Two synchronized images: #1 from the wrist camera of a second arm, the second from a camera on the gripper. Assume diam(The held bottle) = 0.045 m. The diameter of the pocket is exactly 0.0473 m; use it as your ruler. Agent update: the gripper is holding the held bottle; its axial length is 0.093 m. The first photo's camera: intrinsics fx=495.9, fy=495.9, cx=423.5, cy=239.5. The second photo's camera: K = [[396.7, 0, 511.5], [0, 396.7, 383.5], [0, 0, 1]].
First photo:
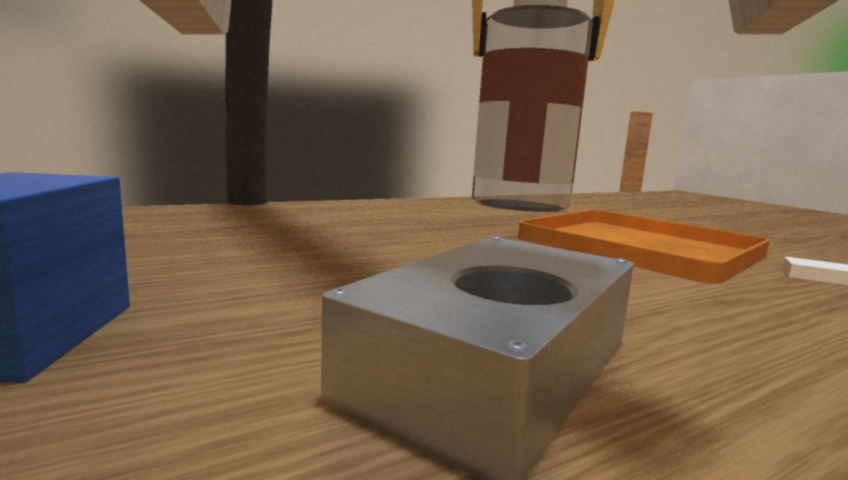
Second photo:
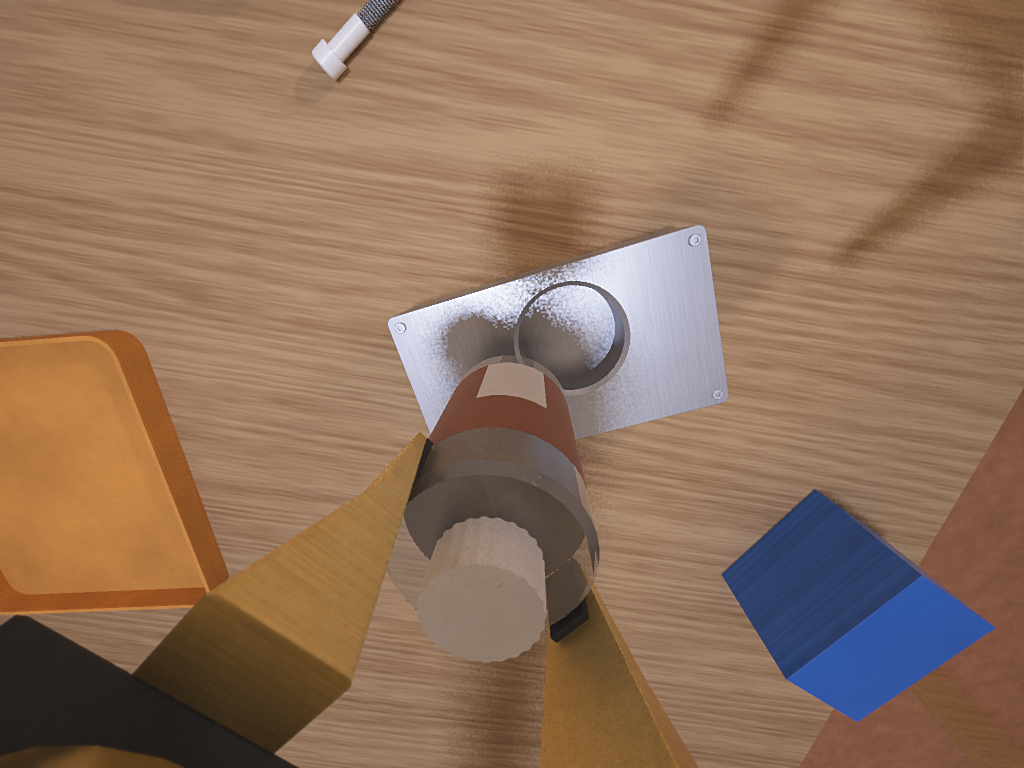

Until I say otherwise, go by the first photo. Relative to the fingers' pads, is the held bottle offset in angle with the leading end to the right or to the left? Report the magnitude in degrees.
1° left
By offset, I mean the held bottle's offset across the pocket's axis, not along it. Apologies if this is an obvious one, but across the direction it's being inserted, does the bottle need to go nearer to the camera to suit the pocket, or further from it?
nearer
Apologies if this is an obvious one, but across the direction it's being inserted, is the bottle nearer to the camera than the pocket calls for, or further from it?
further
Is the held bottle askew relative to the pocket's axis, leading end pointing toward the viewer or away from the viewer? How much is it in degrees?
1° toward
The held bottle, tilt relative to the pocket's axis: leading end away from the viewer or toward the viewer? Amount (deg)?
1° toward
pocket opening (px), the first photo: [513, 283]
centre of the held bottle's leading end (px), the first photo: [519, 205]
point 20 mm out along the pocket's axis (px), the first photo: [517, 235]
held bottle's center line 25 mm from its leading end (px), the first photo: [525, 150]
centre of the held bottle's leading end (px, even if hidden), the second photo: [509, 409]
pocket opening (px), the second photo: [571, 340]
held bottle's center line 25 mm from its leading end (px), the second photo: [505, 437]
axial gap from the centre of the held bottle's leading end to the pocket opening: 27.2 mm
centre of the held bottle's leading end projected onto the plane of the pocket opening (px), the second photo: [511, 387]
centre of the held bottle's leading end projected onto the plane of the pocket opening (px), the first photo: [514, 261]
